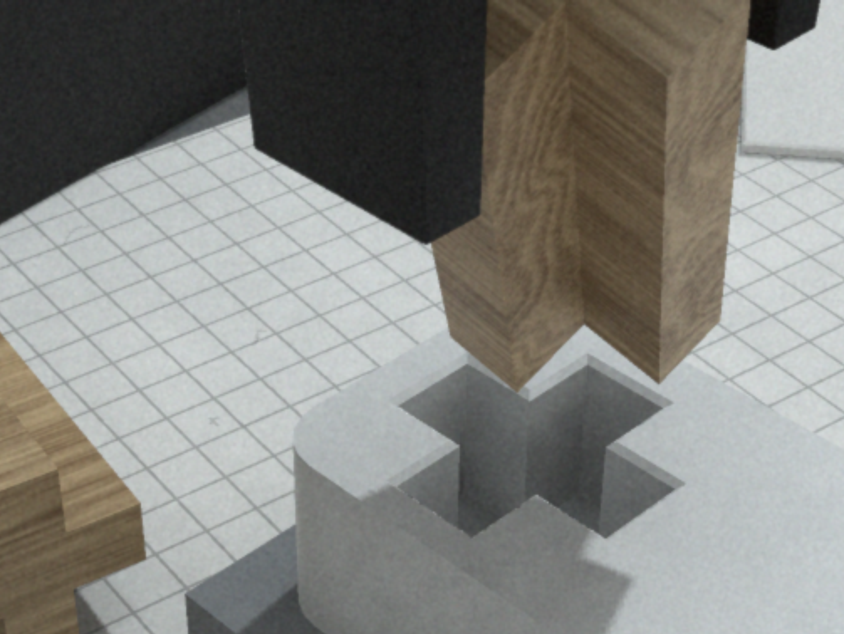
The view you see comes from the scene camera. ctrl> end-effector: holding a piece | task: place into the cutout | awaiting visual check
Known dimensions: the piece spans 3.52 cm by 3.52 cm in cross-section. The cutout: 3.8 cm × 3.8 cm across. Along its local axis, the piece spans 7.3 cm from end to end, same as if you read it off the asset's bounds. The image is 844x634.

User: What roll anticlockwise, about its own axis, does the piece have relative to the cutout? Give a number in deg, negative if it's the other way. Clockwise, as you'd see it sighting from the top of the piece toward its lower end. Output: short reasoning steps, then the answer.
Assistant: Across its lower end, its midline runs from (483, 364) to (675, 169)
Matched to the cutout, that would run from (483, 364) to (675, 169)
So it's rolled about 0°
Answer: 0
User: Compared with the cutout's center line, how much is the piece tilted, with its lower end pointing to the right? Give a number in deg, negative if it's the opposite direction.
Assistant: 3
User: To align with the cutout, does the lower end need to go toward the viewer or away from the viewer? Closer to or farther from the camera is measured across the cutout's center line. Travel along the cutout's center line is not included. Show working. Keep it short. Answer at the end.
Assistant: Lower end at (580, 266), cutout at (533, 440)
Gap along the axis ≈ 31.3 mm
Pushed straight in, it lands at (566, 459)
Its miss has a component of 16.3 px toward the viewer
Scale that way ≈ 4.77 px/mm
Offset = 16.3 / 4.77 = 3.4 mm
Answer: away
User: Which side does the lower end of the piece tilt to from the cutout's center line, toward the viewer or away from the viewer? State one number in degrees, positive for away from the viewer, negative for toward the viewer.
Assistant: 30
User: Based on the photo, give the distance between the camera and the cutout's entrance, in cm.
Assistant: 28.0 cm
